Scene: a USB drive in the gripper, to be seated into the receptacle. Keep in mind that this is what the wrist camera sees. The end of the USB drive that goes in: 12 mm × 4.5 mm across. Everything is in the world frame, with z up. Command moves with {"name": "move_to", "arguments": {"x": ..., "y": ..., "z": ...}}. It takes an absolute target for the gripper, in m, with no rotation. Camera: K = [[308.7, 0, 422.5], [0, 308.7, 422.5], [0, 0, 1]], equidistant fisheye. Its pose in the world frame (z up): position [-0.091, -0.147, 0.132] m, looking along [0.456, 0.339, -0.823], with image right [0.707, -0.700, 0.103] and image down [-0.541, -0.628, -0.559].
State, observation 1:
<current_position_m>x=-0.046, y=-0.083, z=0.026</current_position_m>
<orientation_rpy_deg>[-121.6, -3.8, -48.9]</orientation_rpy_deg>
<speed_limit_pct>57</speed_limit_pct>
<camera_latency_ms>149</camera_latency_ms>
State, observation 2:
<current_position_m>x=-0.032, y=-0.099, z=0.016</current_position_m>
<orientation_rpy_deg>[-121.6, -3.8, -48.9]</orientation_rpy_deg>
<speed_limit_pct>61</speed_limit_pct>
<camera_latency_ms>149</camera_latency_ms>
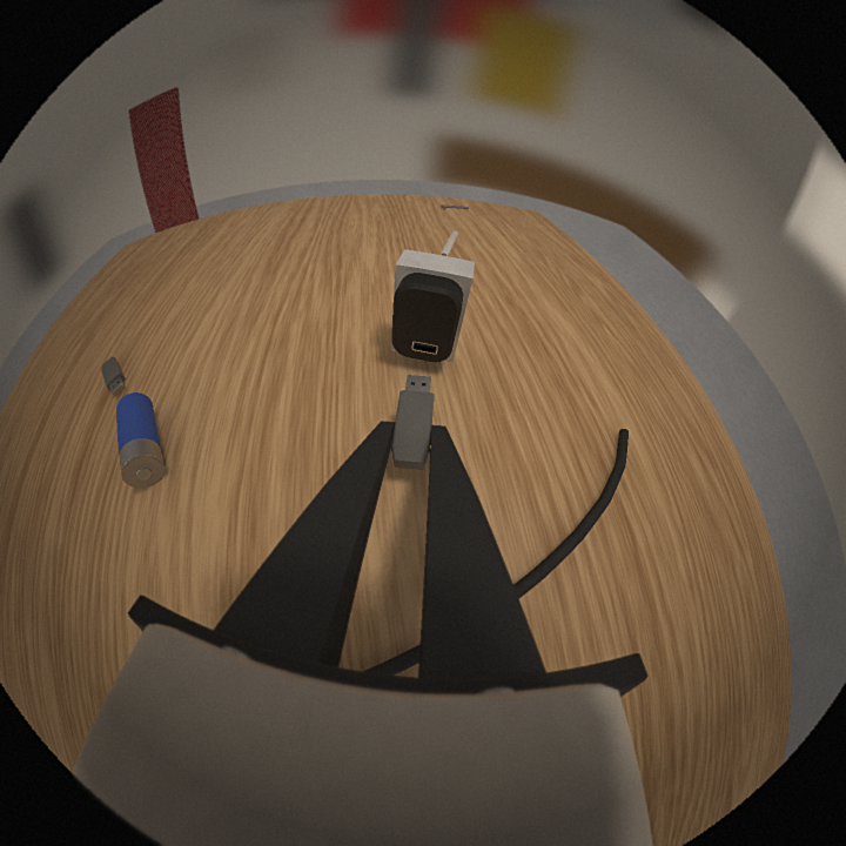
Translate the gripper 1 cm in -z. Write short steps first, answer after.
Now at x=-0.032, y=-0.099, z=0.016
Move by x=0.000, y=0.000, z=-0.010
x: -0.032 + 0.000 = -0.032
y: -0.099 + 0.000 = -0.099
z: 0.016 - 0.010 = 0.006
Answer: {"name": "move_to", "arguments": {"x": -0.032, "y": -0.099, "z": 0.006}}

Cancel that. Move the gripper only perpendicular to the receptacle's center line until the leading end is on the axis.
{"name": "move_to", "arguments": {"x": -0.033, "y": -0.098, "z": 0.018}}

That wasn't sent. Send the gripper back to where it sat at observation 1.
{"name": "move_to", "arguments": {"x": -0.046, "y": -0.083, "z": 0.026}}
